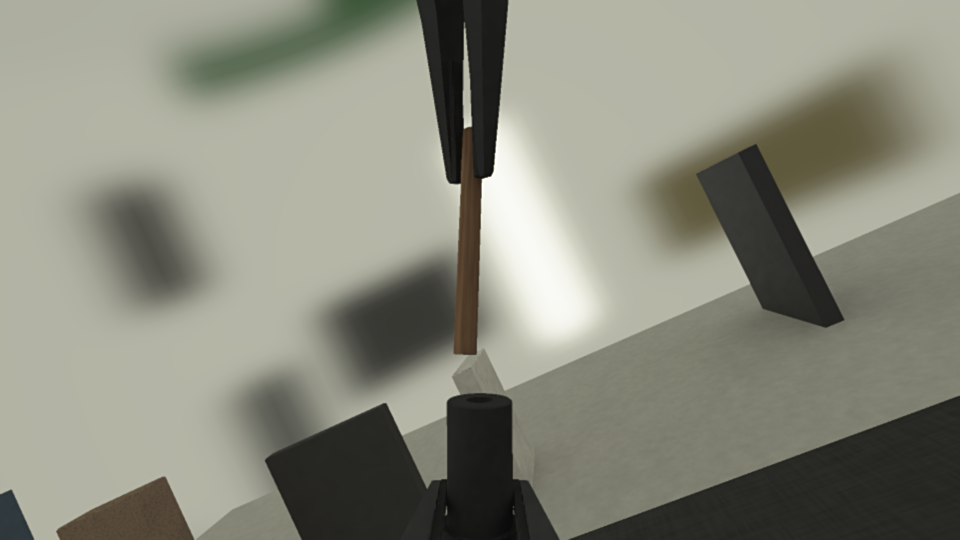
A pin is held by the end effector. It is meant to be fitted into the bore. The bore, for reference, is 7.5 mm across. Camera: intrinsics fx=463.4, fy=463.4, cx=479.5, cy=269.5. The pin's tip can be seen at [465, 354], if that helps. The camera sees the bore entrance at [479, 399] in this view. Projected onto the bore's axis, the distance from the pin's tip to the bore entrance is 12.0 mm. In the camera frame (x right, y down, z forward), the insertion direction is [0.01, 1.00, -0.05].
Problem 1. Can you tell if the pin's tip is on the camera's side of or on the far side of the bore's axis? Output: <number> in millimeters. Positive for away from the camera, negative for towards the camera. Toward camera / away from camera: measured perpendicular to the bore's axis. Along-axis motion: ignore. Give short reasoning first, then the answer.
Leading end at [465, 354], bore at [479, 399]
Gap along the axis ≈ 12.0 mm
Pushed straight in, it lands at [465, 395]
Its miss has a component of 4.7 px away from the camera
Scale that way ≈ 0.77 px/mm
Offset = 4.7 / 0.77 = 6.1 mm
Answer: 6.1

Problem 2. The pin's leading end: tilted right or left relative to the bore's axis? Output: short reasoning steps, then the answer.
Leading end at [465, 354]
50 mm back along its center line: [471, 196]
If it were straight, that would be at [464, 187]
The difference has a component of 6.4 px right
At about 3.21 px/mm, that's 6.4 / 3.21 = 2.0 mm
Its back end leans asin(2.0 / 50) = 2° that way, so its leading end points left
Answer: Left

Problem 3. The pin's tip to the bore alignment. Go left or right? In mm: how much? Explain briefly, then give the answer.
Leading end at [465, 354], bore at [479, 399]
Gap along the axis ≈ 12.0 mm
Pushed straight in, it lands at [465, 395]
Its miss has a component of 14.2 px left
Scale that way ≈ 3.46 px/mm
Offset = 14.2 / 3.46 = 4.1 mm
Answer: 4.1 mm right

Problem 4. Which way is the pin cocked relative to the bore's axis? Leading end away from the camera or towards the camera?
Towards
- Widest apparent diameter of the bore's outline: 27 px
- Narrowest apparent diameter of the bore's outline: 6 px
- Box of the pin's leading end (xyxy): [453, 353, 476, 354]
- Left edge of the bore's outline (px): [466, 399]
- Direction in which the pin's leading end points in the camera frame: [-0.03, 0.98, -0.22]
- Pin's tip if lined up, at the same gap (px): [479, 357]
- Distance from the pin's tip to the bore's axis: 7.4 mm
